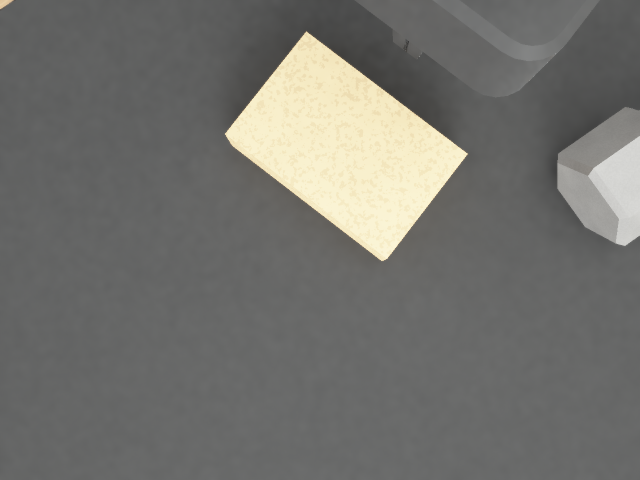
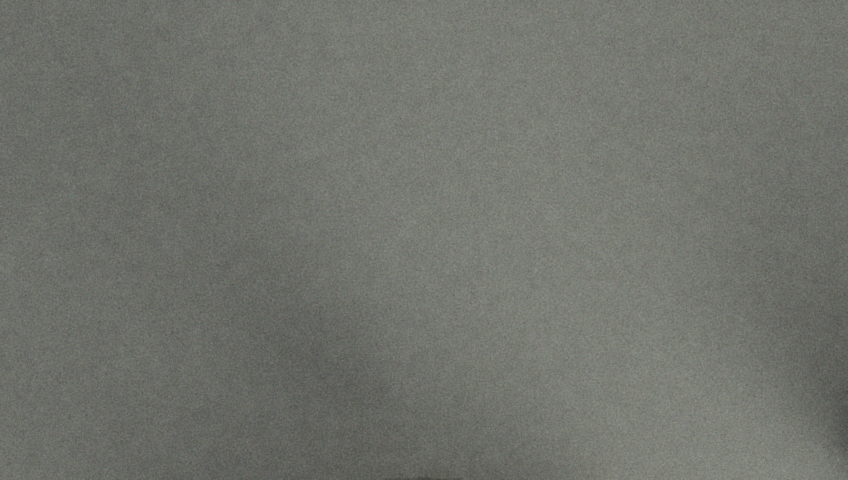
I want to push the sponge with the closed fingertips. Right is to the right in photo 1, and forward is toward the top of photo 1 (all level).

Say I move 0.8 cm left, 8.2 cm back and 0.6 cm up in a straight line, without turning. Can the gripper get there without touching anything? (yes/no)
no
